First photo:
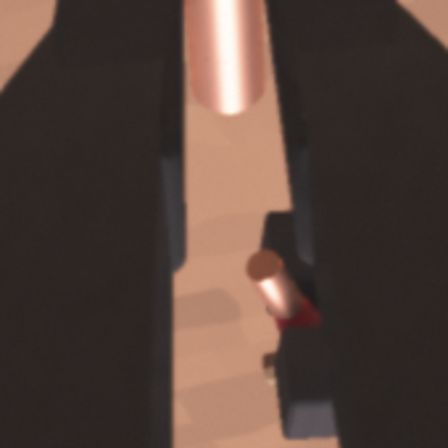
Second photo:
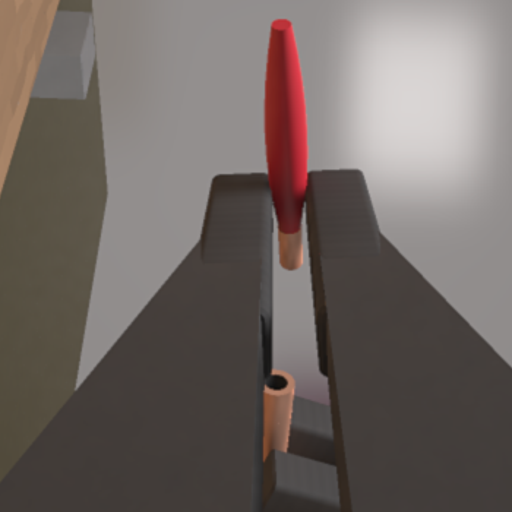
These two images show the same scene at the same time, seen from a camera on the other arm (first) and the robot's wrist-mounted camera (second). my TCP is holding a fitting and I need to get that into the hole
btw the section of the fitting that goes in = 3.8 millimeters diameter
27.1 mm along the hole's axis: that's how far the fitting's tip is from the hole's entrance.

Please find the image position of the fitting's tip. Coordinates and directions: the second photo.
(291, 261)

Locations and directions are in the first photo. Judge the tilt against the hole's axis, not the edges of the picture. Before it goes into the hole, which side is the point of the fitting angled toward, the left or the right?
It's angled toward the left.

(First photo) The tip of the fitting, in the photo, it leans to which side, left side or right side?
left

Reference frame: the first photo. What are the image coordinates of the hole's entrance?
(228, 85)

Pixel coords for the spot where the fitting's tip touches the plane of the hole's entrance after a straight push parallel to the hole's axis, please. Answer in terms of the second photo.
(276, 391)

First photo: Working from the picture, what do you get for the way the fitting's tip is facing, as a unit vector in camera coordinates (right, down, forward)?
[-0.31, -0.65, -0.69]

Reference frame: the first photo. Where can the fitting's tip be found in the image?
(262, 265)

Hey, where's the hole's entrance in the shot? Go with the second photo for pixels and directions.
(276, 382)

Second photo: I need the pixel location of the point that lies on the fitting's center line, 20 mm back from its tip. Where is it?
(287, 172)

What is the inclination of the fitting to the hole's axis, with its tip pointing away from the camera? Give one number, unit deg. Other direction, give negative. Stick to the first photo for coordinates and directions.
-8.4

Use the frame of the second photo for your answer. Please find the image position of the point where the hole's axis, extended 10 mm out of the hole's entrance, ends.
(281, 337)

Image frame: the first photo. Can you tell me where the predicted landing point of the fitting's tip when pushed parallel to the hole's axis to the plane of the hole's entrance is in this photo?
(254, 83)

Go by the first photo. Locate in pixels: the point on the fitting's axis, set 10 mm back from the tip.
(289, 308)

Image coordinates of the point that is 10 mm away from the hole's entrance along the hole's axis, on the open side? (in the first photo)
(232, 157)
